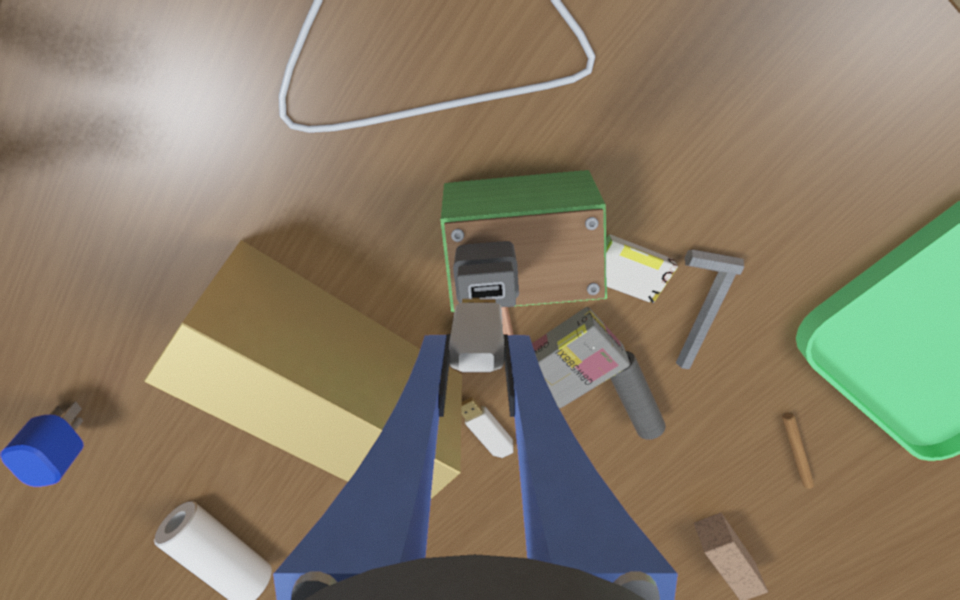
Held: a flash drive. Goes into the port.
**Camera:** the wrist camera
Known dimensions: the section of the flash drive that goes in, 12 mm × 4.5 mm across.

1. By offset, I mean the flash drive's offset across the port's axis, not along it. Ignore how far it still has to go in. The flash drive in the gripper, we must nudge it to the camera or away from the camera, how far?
Away from the camera, 4.1 mm.
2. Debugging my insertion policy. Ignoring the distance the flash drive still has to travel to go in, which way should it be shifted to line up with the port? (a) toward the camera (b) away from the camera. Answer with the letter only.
b
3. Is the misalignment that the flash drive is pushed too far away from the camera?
No
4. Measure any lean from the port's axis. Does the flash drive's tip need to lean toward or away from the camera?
It needs to lean toward the camera.
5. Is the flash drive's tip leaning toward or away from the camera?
It's leaning away from the camera.
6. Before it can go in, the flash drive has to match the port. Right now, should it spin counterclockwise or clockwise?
counterclockwise
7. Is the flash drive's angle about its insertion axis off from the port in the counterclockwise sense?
No.
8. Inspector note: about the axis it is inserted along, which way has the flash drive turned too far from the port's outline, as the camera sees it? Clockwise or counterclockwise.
clockwise
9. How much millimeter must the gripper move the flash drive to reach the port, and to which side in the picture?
2.9 mm to the right
